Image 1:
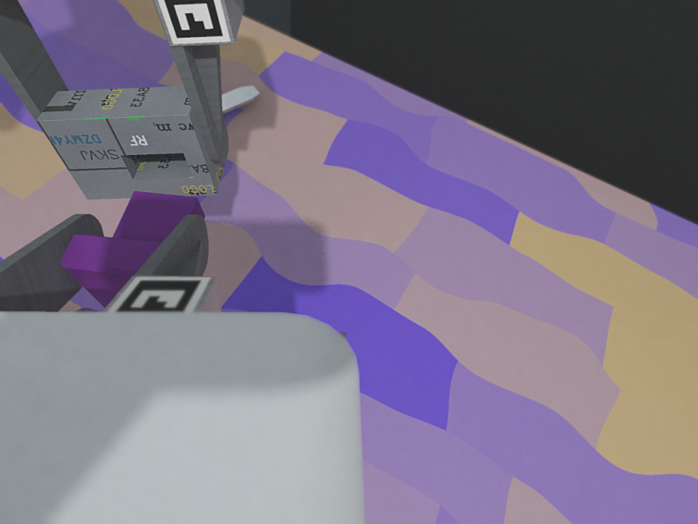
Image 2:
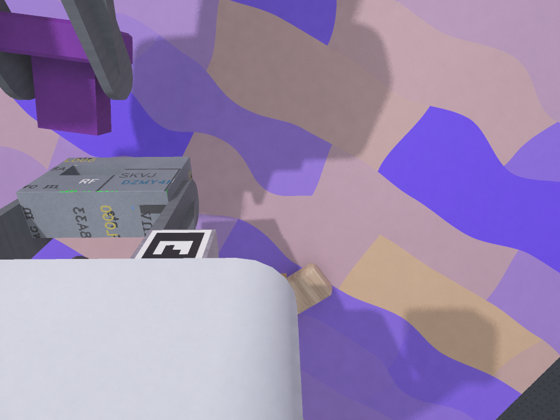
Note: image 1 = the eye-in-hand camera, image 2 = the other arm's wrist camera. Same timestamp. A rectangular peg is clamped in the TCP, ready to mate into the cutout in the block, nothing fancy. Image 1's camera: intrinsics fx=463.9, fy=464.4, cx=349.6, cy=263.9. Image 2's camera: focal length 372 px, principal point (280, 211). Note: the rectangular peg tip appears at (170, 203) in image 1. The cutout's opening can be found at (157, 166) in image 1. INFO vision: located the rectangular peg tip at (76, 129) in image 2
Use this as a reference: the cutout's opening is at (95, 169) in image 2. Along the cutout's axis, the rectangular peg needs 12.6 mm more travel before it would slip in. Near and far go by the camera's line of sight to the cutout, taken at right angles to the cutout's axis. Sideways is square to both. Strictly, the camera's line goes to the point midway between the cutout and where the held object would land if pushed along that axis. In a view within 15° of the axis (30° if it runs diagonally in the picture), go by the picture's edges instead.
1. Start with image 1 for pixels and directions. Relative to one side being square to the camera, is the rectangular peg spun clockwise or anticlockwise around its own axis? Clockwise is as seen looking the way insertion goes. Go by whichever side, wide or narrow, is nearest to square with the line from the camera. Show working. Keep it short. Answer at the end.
Across its tip, its midline runs from (140, 200) to (201, 207)
Square to the camera, that would run from (138, 190) to (201, 216)
So it's rolled about 30° anticlockwise
Final answer: anticlockwise
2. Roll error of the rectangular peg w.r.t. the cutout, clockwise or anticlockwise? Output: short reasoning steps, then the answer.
Across its tip, its midline runs from (140, 200) to (201, 207)
Matched to the cutout, that would run from (140, 201) to (200, 205)
So it's rolled about 3° clockwise
Final answer: clockwise
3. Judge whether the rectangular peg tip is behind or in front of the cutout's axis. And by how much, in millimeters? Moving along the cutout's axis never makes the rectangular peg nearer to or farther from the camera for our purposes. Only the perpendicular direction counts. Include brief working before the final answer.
Image 1: tip at (170, 203), cutout at (157, 166)
Image 2: tip at (76, 129), cutout at (95, 169)
Let g be the gap along the axis, d the offset away from image 1's camera, and s the offset to the right in image 1
s ≈ 7.3 mm
In image 1 it looks 9.1 mm out along the axis: 0.69 g + 0.72 d - 0.02 s = 9.1
In image 2 it looks -2.8 mm across the axis (right is positive): 0.88 d - 0.48 s = -2.8
Solving: g = 12.6 mm, d = 0.8 mm
Final answer: 0.8 mm behind
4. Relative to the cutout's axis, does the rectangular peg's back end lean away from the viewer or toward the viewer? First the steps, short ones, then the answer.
If it were straight, the rectangular peg would be seen about 47° from end-on
It's seen about 58° from end-on
Its back end leans 58 - 47 = 11° away from the viewer, so its tip points toward the viewer
Final answer: away
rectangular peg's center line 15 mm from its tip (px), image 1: (154, 243)
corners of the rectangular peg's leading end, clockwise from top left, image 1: (134, 190), (197, 197), (205, 216), (145, 210)
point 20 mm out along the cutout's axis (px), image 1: (140, 210)
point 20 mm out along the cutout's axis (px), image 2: (80, 110)
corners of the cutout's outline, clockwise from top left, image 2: (58, 175), (73, 165), (129, 164), (119, 174)
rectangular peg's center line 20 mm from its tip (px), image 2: (72, 66)
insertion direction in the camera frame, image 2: [0.01, 0.89, 0.46]
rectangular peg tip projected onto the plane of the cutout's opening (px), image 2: (85, 165)
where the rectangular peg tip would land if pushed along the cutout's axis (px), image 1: (179, 177)
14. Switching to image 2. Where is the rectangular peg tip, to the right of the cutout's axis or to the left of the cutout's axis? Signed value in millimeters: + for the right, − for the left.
-2.7
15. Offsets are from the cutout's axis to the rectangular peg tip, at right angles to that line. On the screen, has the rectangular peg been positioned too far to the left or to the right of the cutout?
It has been positioned too far to the left.
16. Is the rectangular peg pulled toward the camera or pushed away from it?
pushed
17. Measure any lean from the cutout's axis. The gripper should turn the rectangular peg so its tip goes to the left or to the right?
So the tip goes to the right.
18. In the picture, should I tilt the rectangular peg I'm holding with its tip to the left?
No
